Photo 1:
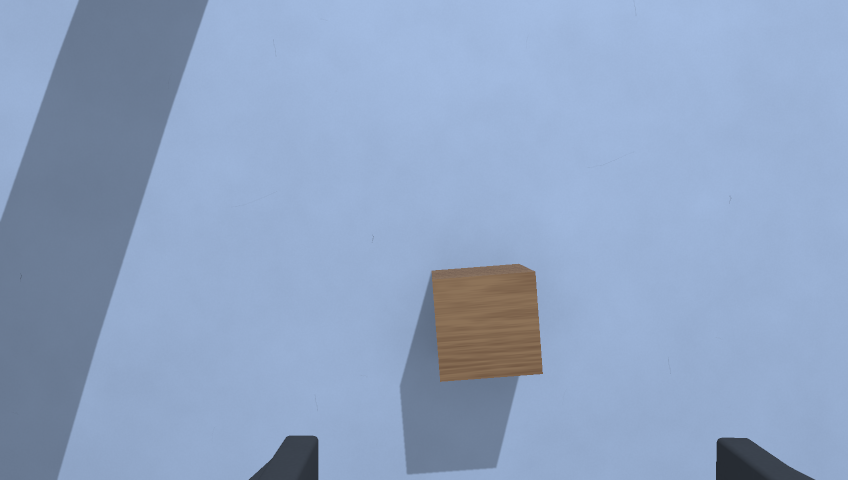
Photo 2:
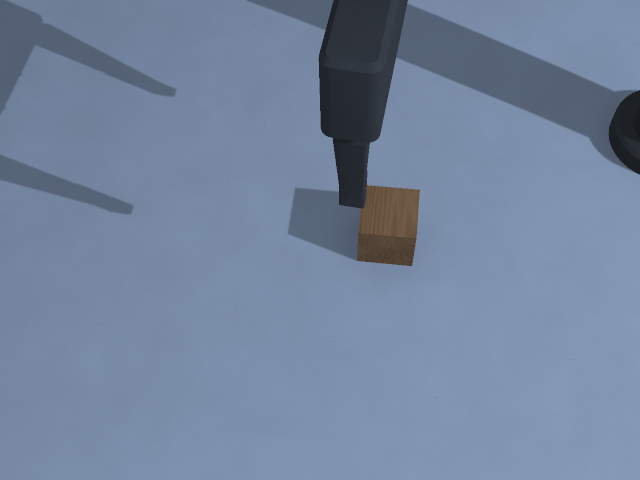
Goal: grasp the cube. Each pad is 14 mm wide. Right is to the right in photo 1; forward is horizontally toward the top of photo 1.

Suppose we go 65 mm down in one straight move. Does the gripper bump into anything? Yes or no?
No
